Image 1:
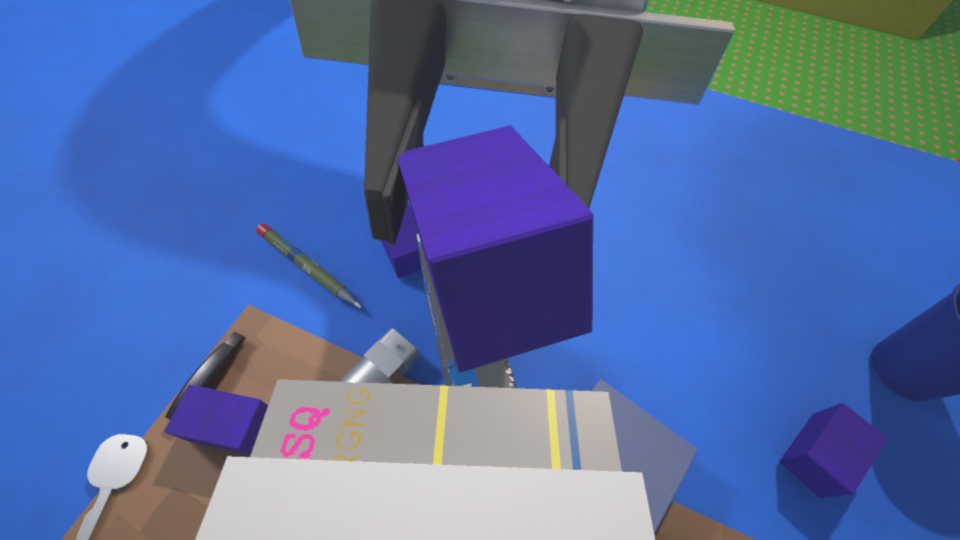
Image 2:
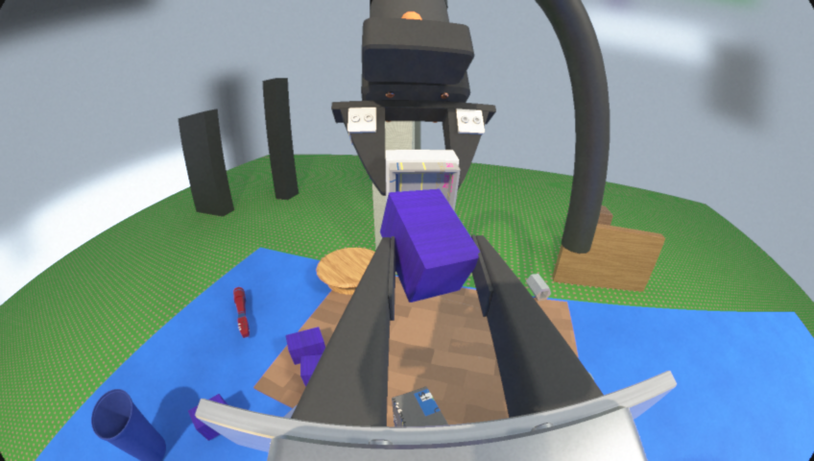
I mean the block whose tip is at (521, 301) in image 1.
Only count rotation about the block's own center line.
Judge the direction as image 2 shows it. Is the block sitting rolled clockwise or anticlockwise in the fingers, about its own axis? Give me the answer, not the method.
clockwise

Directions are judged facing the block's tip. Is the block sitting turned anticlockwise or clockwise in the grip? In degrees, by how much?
anticlockwise, 14°

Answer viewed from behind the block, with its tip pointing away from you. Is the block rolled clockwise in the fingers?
yes
